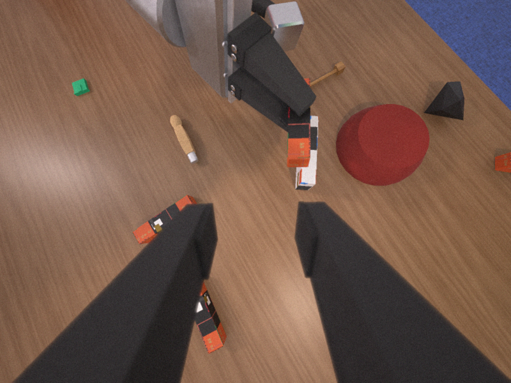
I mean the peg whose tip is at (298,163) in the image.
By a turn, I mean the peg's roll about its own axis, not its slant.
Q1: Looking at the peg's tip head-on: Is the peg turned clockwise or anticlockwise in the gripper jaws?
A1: anticlockwise
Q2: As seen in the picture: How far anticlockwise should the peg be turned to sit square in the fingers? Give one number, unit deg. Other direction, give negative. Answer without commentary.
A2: -17.5
